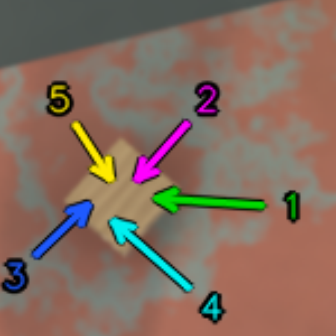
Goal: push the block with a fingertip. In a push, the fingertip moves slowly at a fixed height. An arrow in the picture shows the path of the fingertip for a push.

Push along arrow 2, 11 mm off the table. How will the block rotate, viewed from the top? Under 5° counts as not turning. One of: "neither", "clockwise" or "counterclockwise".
neither
